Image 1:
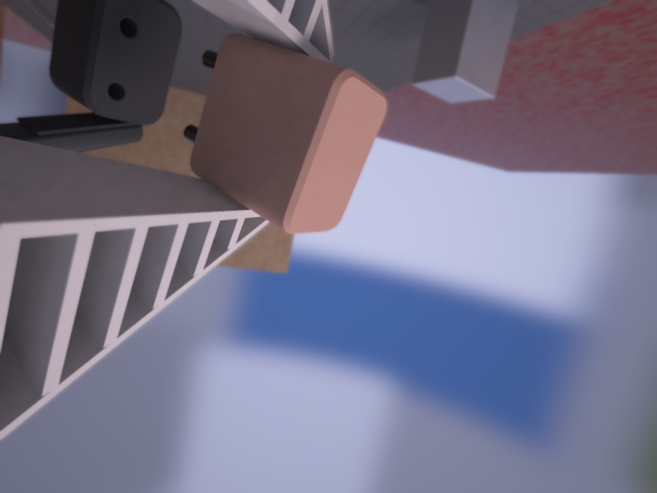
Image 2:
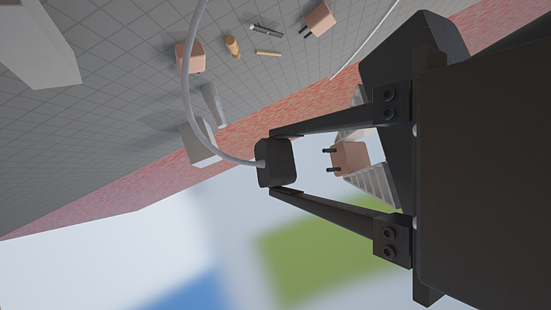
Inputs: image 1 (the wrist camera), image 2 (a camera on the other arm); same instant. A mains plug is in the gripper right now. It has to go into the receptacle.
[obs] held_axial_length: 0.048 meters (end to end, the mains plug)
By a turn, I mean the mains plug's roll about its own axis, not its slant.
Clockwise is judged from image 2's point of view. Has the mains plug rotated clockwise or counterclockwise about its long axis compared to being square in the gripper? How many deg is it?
2° clockwise
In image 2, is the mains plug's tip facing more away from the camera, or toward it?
Toward
